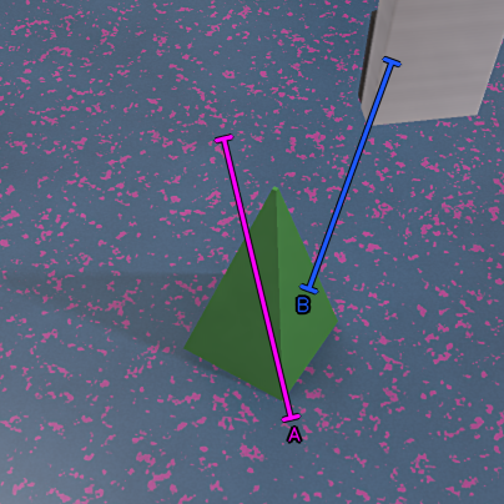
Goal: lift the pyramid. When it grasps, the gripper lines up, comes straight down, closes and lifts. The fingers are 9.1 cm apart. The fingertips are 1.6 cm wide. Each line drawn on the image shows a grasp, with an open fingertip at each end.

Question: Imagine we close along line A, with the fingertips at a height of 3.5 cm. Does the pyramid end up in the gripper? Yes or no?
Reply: Yes
